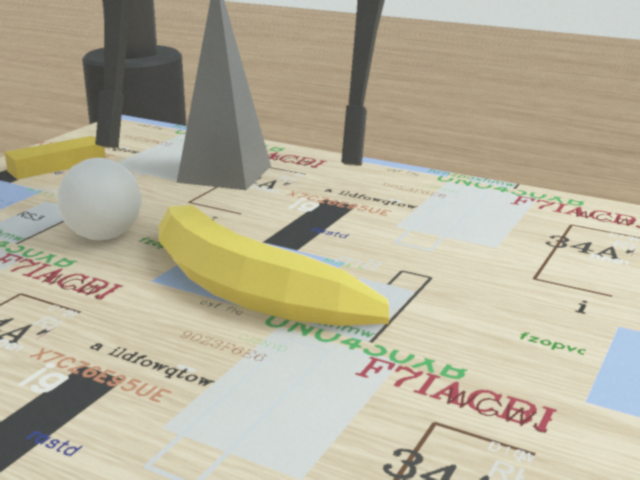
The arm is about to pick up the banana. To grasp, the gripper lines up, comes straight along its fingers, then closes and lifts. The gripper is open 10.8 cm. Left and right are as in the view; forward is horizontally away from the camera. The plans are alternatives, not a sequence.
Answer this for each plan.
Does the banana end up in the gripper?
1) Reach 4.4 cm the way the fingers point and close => No.
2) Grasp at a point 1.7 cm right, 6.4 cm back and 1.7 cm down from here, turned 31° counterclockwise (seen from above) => No.
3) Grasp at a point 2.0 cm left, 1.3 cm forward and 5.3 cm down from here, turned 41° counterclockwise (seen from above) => Yes.
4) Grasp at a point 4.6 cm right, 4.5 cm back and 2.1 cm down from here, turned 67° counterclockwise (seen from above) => No.
